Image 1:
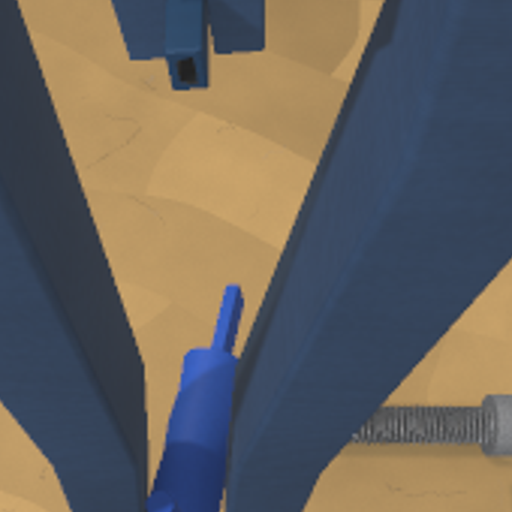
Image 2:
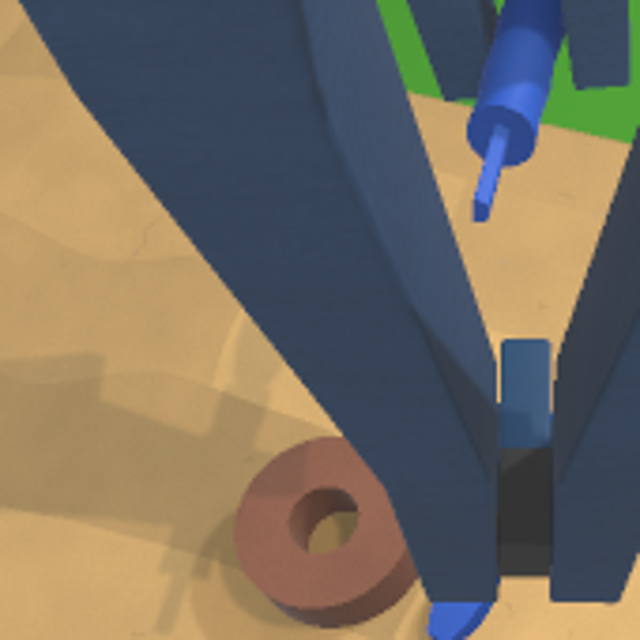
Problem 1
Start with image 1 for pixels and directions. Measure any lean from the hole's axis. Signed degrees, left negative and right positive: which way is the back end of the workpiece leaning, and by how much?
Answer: -11°
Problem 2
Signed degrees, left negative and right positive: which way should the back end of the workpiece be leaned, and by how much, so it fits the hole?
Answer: +11°
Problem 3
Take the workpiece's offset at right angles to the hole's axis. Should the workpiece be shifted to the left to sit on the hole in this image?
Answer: Yes
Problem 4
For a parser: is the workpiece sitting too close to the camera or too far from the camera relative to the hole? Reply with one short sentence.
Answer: It is too far from the camera.
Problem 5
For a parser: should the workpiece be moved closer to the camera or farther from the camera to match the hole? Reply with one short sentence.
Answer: It should be moved closer to the camera.
